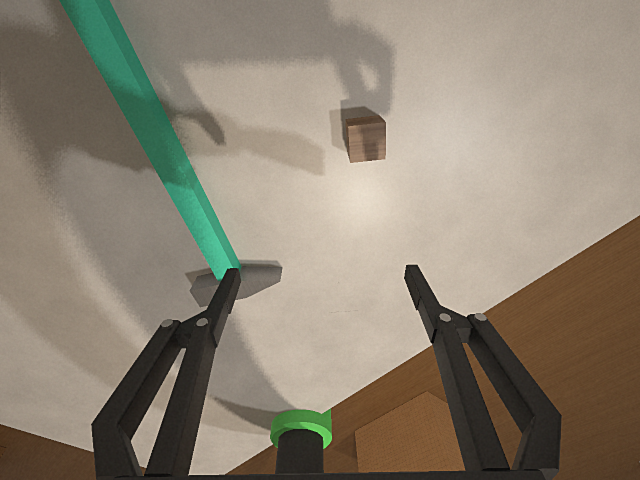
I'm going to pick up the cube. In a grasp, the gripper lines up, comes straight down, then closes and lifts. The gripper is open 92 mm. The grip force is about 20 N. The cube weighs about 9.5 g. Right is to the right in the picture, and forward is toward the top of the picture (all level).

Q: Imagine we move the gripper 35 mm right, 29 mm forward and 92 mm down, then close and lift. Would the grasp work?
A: No.

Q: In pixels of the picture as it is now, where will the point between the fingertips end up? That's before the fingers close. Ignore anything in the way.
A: (366, 167)

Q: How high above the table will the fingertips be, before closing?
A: 11 mm
